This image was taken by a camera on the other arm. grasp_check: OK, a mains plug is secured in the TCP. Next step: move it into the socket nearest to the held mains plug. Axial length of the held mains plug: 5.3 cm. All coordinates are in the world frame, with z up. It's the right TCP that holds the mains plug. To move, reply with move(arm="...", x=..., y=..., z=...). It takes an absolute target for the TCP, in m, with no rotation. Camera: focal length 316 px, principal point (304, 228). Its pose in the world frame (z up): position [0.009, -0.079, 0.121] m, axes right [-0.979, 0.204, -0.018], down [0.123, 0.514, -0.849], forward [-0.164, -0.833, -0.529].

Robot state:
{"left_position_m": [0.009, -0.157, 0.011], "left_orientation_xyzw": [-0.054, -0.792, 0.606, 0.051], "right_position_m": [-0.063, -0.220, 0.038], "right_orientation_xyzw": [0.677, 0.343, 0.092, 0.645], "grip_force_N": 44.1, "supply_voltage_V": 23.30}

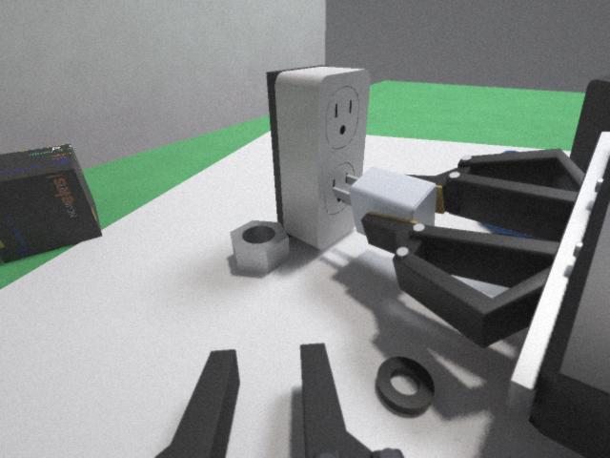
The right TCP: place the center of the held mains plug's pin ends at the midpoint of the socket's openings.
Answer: move(arm="right", x=-0.062, y=-0.221, z=0.039)
